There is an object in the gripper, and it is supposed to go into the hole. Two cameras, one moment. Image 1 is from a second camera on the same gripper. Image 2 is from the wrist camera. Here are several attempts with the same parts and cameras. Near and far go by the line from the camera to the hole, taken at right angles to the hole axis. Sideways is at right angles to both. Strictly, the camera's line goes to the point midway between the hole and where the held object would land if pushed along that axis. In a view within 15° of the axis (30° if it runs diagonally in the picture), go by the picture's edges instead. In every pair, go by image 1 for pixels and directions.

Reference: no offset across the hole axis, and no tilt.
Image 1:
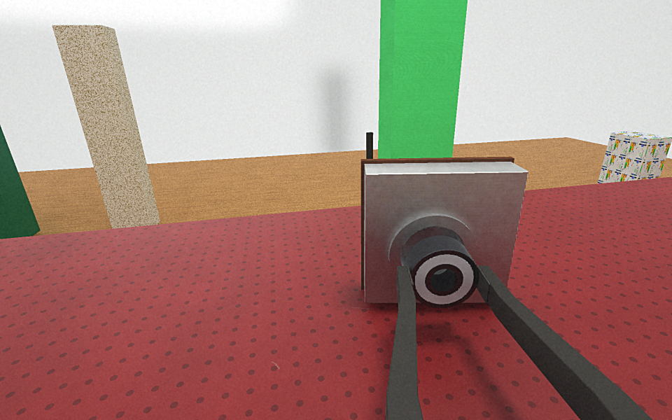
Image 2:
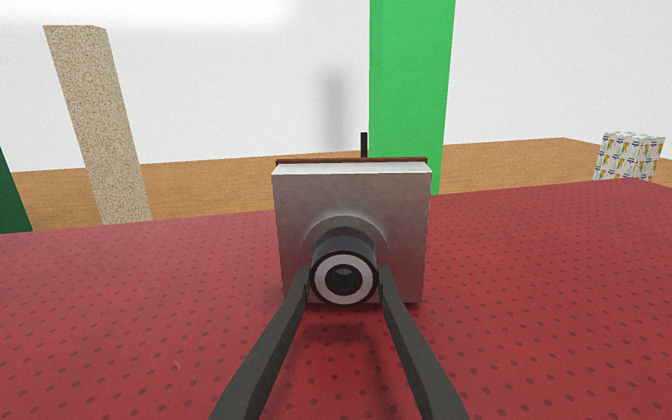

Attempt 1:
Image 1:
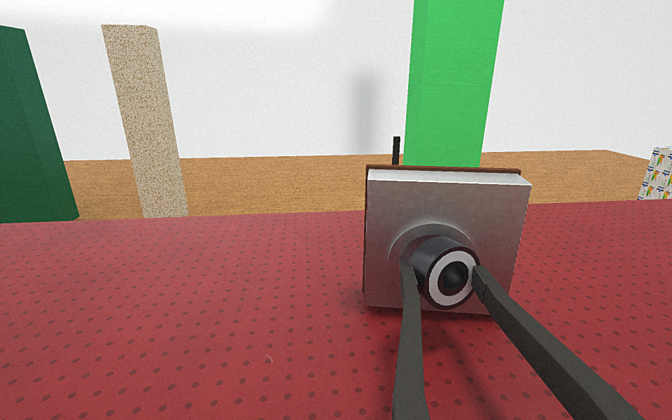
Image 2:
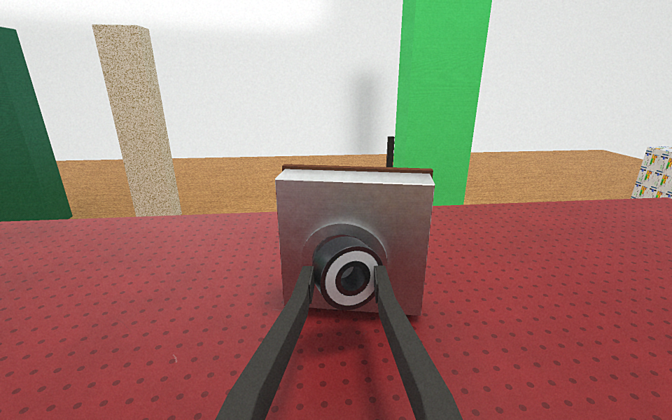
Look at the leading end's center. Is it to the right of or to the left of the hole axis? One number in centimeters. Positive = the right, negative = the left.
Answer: 0.13
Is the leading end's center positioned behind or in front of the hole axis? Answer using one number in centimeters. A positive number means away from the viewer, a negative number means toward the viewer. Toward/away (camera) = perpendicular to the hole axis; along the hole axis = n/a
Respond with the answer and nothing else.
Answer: -0.33
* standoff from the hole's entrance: 1.00 cm

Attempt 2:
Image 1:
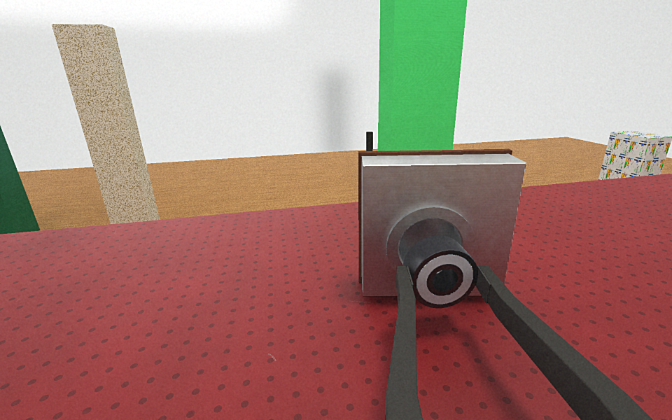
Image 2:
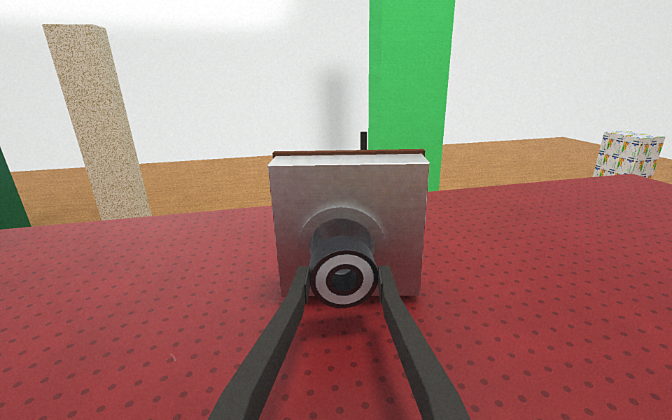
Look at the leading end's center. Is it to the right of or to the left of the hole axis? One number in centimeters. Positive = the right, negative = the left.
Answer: -0.20
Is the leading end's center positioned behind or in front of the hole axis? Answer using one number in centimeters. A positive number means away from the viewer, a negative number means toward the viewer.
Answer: 0.43
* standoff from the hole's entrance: 1.10 cm

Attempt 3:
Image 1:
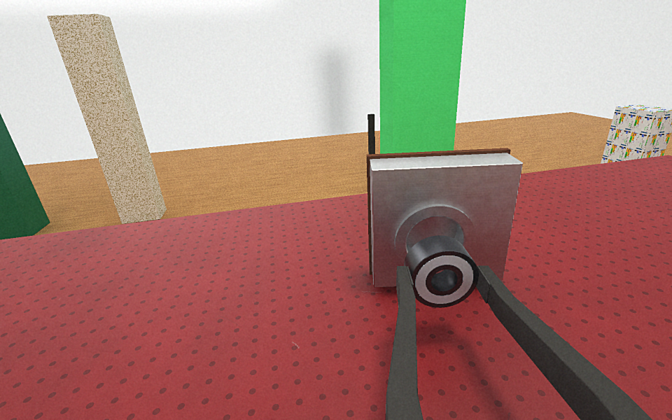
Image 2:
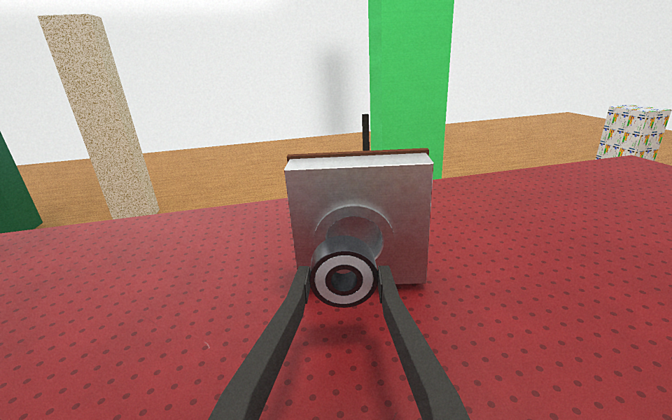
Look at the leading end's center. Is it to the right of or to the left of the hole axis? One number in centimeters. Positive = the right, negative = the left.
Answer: -0.49
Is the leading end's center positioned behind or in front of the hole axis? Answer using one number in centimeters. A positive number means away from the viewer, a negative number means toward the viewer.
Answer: -0.53
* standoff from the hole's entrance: 2.86 cm

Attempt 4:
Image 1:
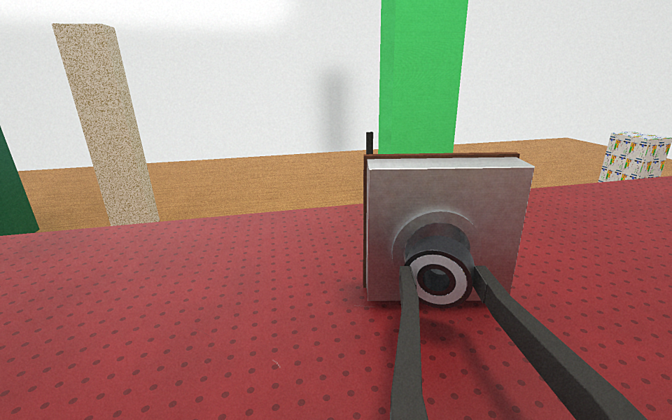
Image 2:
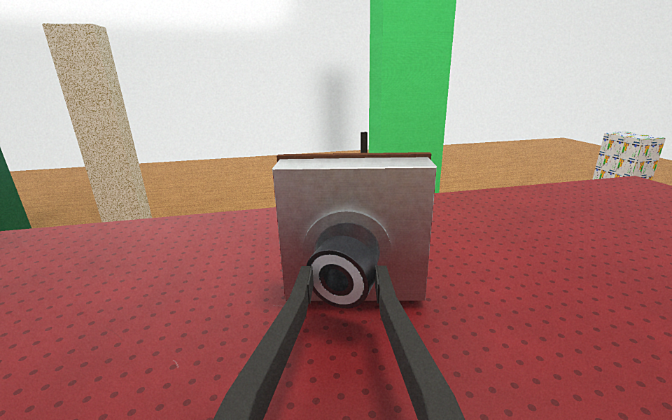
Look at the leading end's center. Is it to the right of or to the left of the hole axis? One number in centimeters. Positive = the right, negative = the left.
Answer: -0.12
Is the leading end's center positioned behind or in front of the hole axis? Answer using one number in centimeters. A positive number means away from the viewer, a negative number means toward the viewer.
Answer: 0.29
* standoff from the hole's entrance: 0.82 cm

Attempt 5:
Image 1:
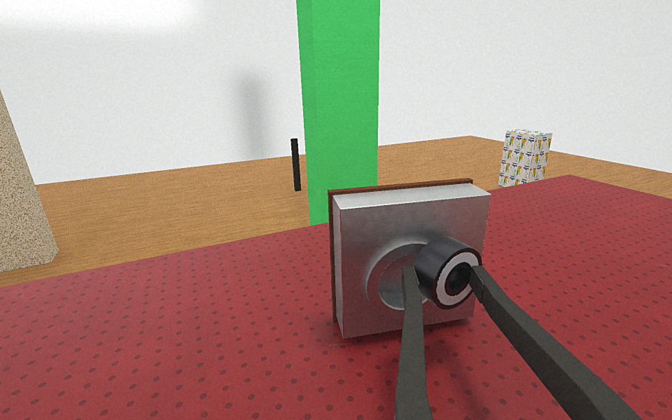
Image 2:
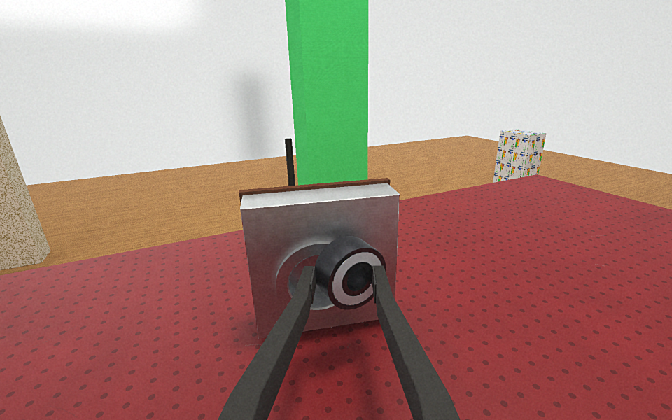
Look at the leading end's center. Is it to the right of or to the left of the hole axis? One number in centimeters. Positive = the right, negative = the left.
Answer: 1.90
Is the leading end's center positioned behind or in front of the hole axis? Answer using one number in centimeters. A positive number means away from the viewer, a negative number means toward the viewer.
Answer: -0.41
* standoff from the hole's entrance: 0.76 cm
